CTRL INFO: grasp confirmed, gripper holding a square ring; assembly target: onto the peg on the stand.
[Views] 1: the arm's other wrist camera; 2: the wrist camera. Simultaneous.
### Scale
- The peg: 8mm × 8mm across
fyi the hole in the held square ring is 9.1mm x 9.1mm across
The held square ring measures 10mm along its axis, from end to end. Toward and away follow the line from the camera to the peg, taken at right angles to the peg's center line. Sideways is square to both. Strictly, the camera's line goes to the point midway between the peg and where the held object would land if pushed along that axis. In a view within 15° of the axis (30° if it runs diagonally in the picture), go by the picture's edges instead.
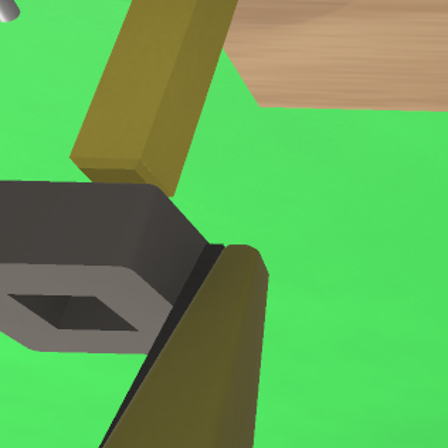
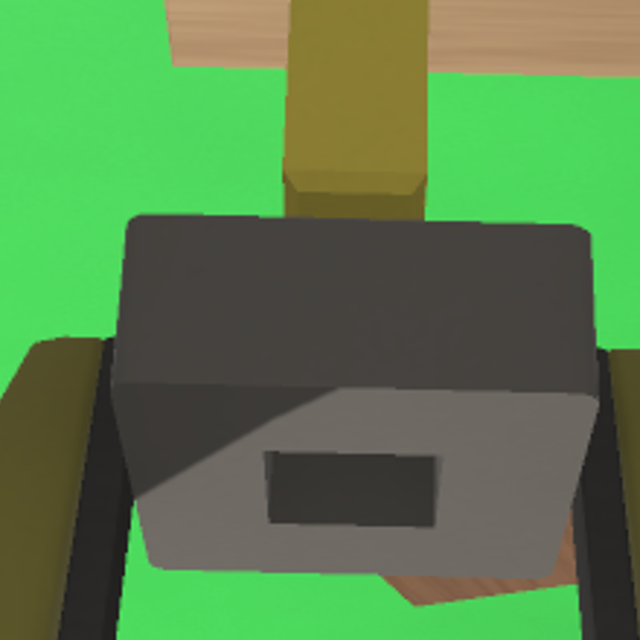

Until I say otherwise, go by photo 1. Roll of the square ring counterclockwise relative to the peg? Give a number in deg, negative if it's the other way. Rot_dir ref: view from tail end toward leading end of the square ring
0

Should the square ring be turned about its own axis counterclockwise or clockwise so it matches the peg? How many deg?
0 degrees

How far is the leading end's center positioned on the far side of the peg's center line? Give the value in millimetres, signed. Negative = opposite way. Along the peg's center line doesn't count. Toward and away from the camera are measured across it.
0
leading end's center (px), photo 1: [104, 235]
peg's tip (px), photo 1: [120, 183]
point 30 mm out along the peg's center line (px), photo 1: [29, 433]
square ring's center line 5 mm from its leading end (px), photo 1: [89, 275]
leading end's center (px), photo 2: [356, 331]
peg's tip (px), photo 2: [354, 224]
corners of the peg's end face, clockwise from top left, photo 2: [297, 191], [411, 194], [407, 254], [299, 252]
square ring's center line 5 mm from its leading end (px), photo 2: [354, 412]
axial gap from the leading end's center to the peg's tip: 7 mm
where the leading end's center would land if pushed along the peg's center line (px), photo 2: [359, 223]
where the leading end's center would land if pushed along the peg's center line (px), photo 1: [123, 183]

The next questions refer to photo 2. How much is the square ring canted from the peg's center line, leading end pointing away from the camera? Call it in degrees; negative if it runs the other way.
0

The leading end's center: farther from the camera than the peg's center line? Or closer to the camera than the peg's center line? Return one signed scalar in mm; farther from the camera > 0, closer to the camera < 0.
0
